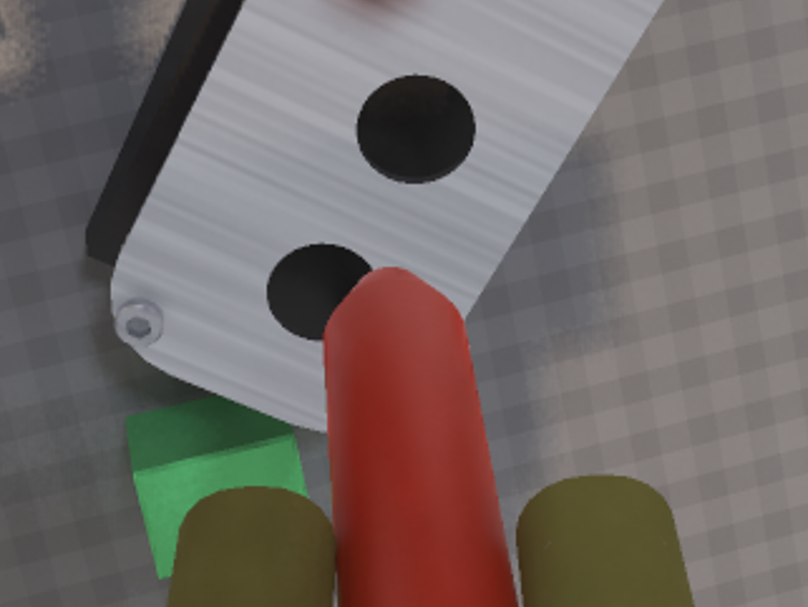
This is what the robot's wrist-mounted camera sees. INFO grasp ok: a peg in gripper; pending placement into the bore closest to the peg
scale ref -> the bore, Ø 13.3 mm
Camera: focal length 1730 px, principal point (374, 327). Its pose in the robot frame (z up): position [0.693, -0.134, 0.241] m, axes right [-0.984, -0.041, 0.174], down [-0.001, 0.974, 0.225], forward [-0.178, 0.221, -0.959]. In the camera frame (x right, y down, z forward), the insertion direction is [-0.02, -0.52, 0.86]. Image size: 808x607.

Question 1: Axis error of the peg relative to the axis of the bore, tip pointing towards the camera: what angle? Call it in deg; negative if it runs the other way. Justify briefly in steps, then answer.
If it were straight, the peg would be seen about 30° from end-on
It's seen about 31° from end-on
Its rear end leans 31 - 30 = 1° further from the camera, so its tip points nearer to the camera
So: 1

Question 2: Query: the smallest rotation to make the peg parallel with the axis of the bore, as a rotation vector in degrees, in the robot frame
[0, 2, -1]

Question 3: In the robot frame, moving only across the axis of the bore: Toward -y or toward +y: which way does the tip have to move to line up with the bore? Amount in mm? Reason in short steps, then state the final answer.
Move to the right ≈ 3.9 mm, along [-0.98, -0.12, 0.18]
Move further from the camera ≈ 1.9 mm, along [-0.17, 0.94, -0.29]
y: 3.9 × -0.12 + 1.9 × 0.94 = 1.3 mm
So: +y, 1.3 mm

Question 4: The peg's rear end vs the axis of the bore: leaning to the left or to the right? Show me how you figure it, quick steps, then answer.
Tip at (389, 299)
30 mm back along its center line: (414, 499)
If it were straight, that would be at (400, 498)
The difference has a component of 13.9 px to the right
At about 13.16 px/mm, that's 13.9 / 13.16 = 1.1 mm
Its rear end leans asin(1.1 / 30) = 2° that way, so its tip points to the left
So: right

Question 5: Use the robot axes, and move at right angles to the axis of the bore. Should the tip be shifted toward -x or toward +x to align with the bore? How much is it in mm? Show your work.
Move to the right ≈ 3.9 mm, along [-0.98, -0.12, 0.18]
Move further from the camera ≈ 1.9 mm, along [-0.17, 0.94, -0.29]
x: 3.9 × -0.98 + 1.9 × -0.17 = -4.1 mm
So: -x, 4.1 mm

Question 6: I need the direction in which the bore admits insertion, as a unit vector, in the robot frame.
[-0.13, -0.31, -0.94]

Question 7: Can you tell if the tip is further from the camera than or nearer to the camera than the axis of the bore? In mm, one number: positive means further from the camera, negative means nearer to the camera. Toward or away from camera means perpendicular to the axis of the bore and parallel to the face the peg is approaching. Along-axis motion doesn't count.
-1.9

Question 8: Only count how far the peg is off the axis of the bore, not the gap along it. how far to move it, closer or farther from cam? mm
farther, 1.9 mm

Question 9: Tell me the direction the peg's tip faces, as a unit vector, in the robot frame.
[-0.10, -0.32, -0.94]
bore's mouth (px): (415, 130)
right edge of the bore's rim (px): (475, 125)
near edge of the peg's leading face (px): (387, 266)
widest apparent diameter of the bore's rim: 119 px
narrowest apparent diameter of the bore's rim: 108 px
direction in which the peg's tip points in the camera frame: [-0.05, -0.52, 0.85]
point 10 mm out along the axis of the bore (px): (419, 170)
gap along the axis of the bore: 39.7 mm
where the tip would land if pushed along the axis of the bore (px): (380, 117)
